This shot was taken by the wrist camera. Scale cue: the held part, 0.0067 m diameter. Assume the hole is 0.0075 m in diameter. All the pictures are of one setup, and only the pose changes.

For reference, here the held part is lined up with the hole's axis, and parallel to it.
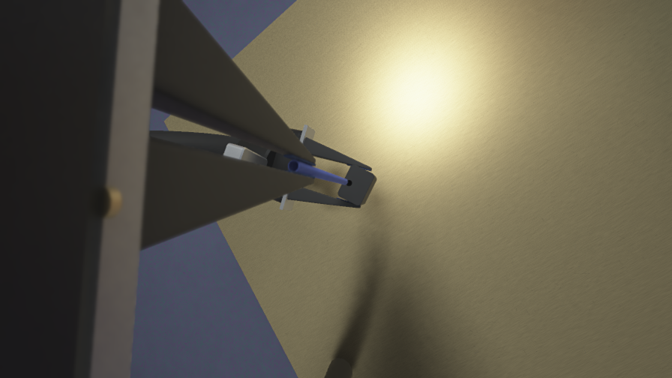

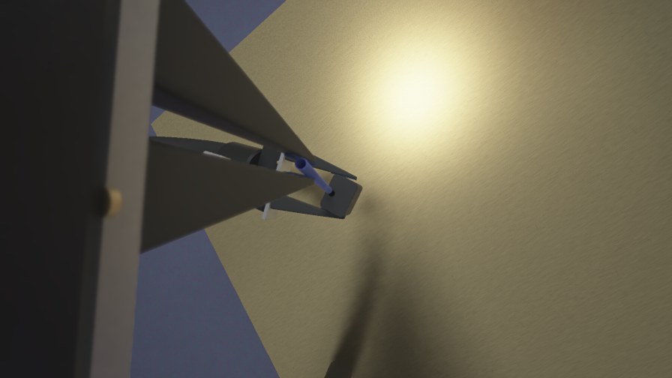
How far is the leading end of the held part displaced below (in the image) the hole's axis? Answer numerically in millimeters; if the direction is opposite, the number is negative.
-3.1
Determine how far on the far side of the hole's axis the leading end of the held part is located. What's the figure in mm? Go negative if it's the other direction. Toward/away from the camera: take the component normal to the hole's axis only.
+1.4
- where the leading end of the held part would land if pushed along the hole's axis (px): (330, 190)

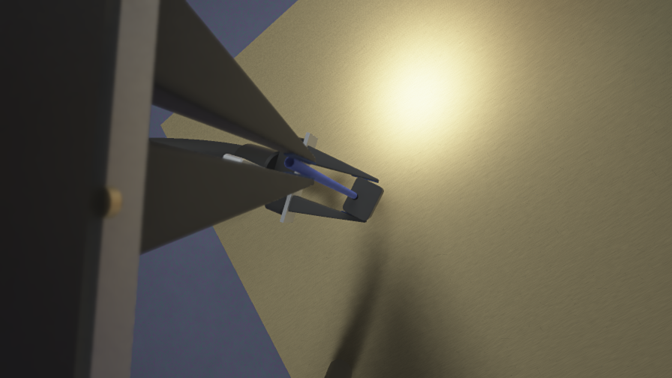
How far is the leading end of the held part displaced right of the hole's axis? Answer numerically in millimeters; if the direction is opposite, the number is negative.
+0.7
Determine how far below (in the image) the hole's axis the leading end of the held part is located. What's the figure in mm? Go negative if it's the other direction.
-1.2
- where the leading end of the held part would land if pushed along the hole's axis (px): (355, 195)

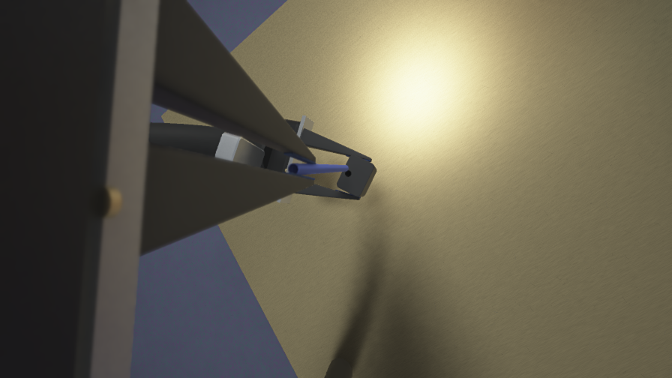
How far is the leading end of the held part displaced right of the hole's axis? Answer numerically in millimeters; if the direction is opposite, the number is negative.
+0.3
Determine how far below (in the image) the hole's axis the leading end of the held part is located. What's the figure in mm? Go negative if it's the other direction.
-4.1
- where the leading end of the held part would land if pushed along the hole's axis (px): (348, 169)
